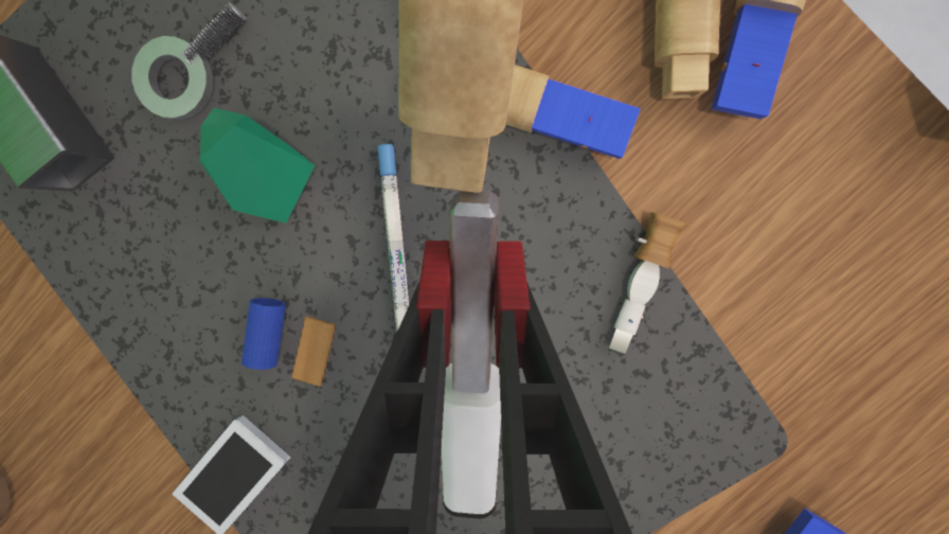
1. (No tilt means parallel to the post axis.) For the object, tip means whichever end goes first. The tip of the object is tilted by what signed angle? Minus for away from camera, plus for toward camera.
-4°
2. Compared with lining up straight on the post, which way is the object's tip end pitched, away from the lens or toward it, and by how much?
Away from the lens, 4°
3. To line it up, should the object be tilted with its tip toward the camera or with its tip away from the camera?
Tilt it 4° with its tip toward the camera.
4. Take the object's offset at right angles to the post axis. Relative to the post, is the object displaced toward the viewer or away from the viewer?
Away from the viewer
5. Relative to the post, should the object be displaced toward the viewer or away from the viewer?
Toward the viewer
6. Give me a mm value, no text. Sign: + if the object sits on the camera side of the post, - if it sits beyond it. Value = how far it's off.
-9
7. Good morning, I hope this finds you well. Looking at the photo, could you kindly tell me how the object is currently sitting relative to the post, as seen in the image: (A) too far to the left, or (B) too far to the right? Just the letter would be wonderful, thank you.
A
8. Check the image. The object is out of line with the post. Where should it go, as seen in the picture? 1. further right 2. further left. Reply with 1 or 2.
1
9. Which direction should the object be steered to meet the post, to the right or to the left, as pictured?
It should be steered to the right.
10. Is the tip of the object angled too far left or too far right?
Too far left
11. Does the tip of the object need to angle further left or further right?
Further right
